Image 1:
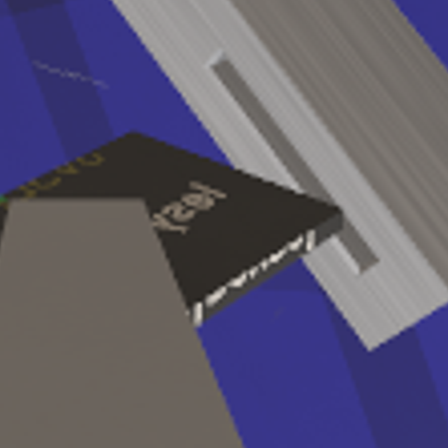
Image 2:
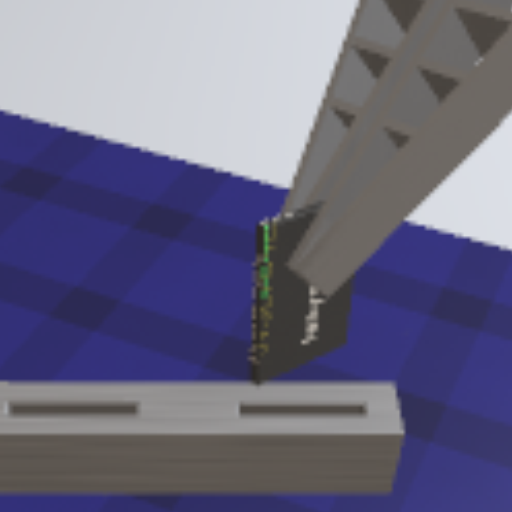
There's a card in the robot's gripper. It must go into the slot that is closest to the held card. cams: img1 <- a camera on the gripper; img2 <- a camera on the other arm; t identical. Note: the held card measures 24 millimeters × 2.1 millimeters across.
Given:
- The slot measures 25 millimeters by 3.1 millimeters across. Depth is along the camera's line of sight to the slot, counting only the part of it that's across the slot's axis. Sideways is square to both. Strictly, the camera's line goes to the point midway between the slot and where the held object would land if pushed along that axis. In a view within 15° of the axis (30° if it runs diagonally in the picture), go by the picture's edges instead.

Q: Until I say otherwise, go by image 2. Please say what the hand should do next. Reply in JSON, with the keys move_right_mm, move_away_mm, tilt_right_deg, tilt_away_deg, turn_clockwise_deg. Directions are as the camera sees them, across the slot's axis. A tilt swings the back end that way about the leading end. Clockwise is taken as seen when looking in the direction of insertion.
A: {"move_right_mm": 1.4, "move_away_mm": -3.0, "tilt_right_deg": 1, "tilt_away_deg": -9, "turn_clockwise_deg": 39}
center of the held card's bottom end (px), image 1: [233, 176]
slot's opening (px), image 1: [287, 161]
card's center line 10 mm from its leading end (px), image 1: [167, 214]
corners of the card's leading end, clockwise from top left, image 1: [135, 129], [345, 208], [343, 229], [134, 148]
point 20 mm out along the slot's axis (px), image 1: [143, 248]
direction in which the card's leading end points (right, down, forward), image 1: [0.68, -0.31, 0.67]
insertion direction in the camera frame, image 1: [0.75, -0.38, 0.54]
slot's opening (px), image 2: [301, 408]
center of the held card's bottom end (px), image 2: [299, 363]
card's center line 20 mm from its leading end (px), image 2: [307, 270]
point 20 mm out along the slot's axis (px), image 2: [310, 330]
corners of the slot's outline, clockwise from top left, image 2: [238, 402], [362, 402], [364, 413], [238, 413]
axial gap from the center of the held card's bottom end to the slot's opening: 9.2 mm
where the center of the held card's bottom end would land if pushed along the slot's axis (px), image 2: [295, 397]
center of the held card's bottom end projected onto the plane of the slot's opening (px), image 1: [297, 138]
